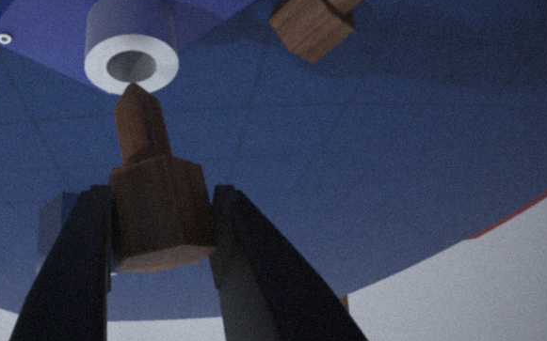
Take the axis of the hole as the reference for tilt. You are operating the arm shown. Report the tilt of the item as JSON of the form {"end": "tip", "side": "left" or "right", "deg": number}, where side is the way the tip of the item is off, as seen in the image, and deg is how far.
{"end": "tip", "side": "left", "deg": 7.7}
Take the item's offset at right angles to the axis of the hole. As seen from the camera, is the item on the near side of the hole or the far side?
near
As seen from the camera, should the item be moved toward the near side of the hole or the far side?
far
